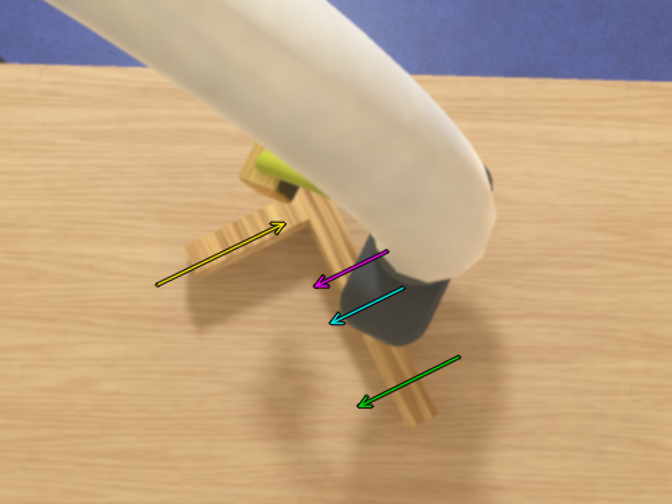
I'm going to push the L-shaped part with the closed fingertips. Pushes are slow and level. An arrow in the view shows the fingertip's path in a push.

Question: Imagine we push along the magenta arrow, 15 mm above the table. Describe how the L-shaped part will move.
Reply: It slides along with almost no turn.

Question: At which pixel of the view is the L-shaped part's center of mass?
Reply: (326, 281)

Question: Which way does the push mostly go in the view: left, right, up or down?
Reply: left

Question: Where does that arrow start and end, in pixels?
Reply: From (386, 251) to (315, 286)
